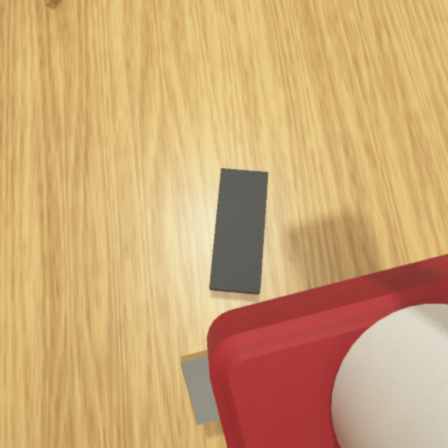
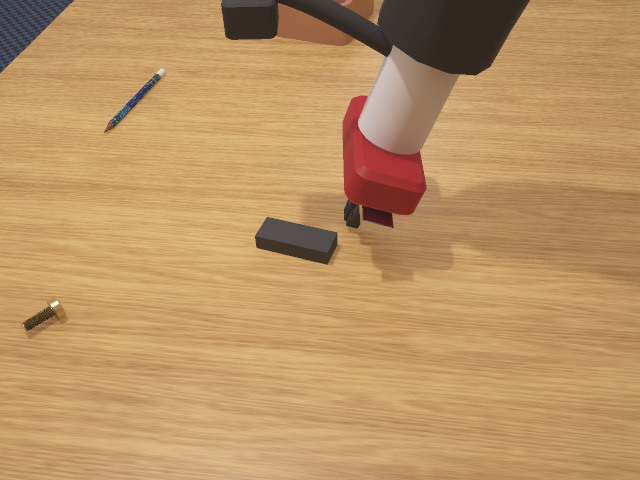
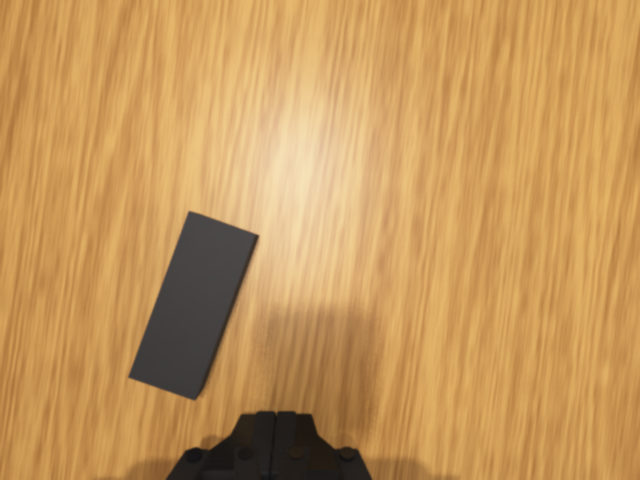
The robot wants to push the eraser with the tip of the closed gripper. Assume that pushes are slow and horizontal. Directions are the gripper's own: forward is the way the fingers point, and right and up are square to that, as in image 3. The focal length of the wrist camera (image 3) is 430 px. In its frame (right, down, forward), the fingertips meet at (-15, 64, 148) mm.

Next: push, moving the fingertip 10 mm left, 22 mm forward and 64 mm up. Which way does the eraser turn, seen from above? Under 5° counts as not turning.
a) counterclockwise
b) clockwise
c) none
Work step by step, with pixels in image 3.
The push goes from (276, 425) to (248, 227).
In image 3, it goes mostly up.
The center of mass is at (196, 303).
The push's line passes right of the center of mass.
Pushing up, right of the center of mass, turns it counterclockwise.
Answer: a

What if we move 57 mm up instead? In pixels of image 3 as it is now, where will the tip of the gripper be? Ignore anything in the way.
(273, 272)

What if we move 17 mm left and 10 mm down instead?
(227, 447)
